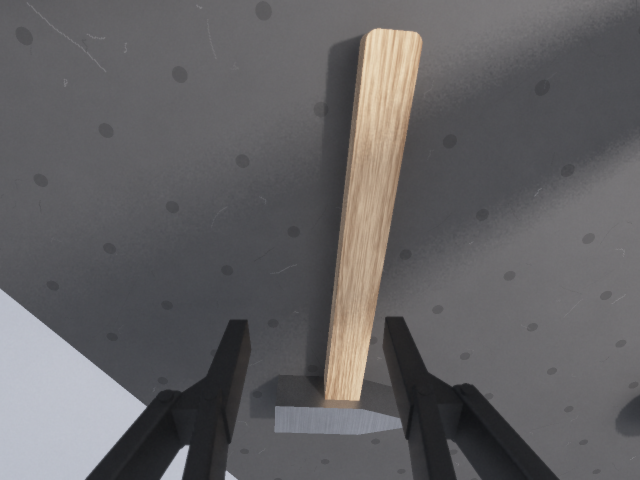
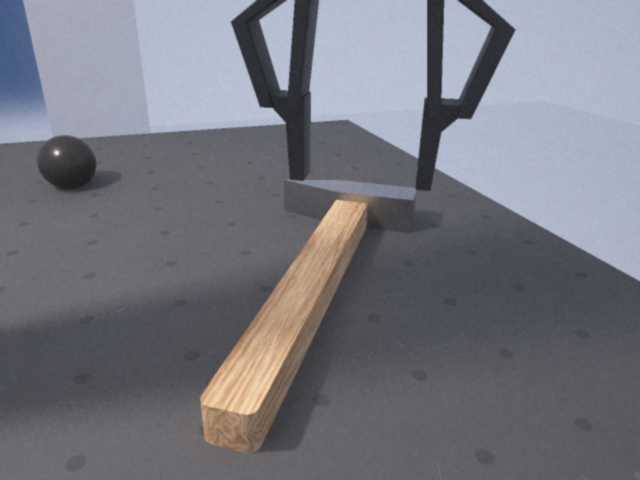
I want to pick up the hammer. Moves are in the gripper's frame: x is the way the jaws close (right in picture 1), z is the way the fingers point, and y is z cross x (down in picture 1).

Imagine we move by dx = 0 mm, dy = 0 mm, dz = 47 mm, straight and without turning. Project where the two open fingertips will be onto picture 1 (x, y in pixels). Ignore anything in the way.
(262, 279) and (369, 277)

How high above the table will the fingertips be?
36 mm

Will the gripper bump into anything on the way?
No

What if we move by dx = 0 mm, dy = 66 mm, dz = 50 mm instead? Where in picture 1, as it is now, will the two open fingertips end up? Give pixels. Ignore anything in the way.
(270, 360) and (363, 358)

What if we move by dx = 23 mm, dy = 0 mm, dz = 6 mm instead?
(299, 325) and (428, 322)
